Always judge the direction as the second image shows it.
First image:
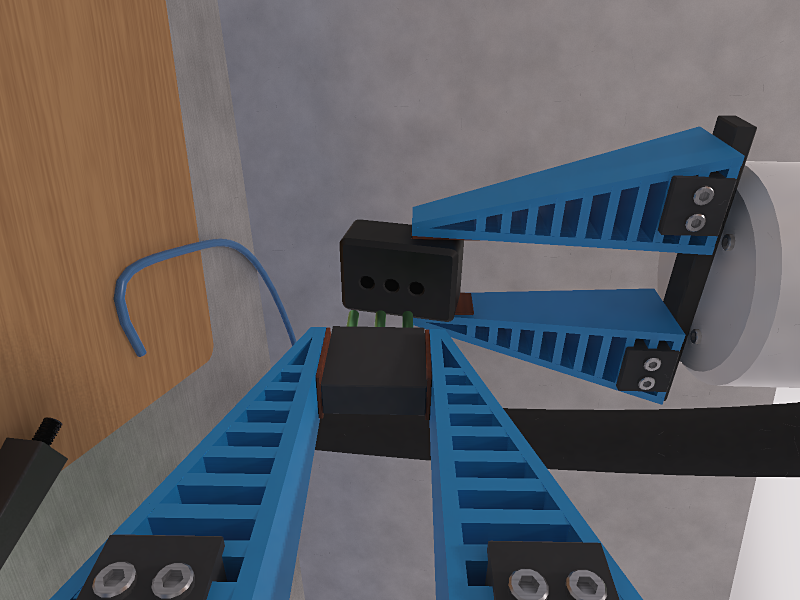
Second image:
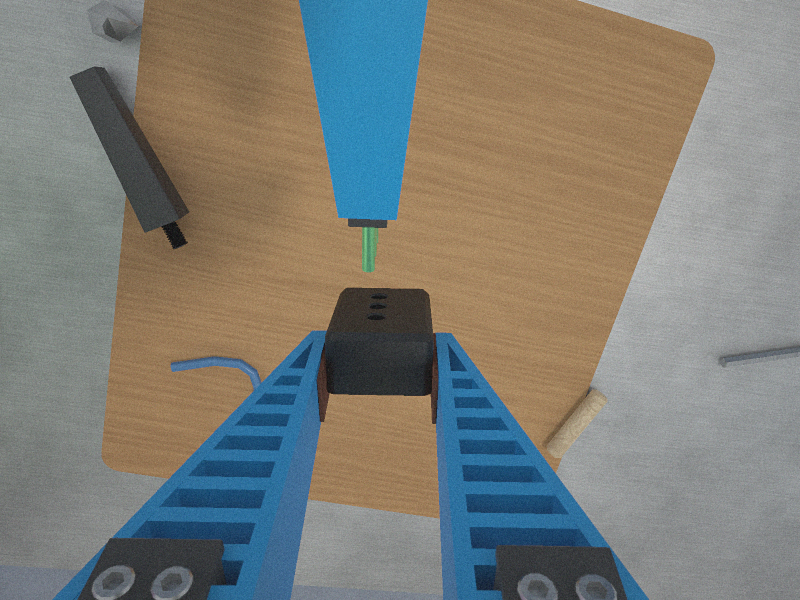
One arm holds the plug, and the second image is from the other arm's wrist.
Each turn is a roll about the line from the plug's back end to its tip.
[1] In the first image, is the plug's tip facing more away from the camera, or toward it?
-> Away
